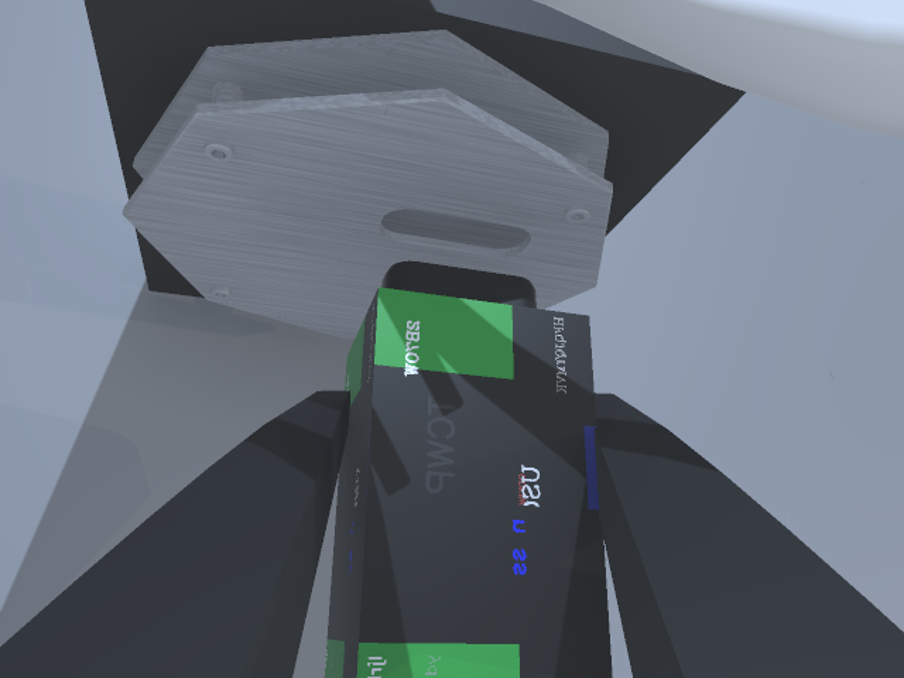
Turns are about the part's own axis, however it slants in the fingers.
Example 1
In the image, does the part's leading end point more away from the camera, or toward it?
Away
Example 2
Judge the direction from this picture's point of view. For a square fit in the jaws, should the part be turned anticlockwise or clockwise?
Anticlockwise
